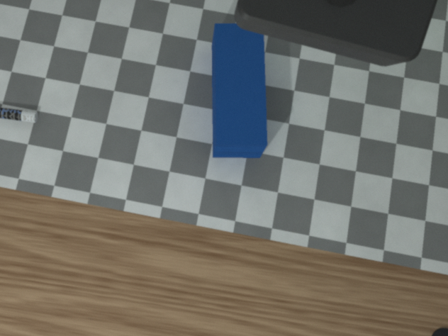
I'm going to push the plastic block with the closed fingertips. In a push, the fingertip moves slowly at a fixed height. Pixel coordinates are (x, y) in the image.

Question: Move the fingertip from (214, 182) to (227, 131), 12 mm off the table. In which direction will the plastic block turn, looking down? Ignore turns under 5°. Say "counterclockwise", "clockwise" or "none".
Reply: none
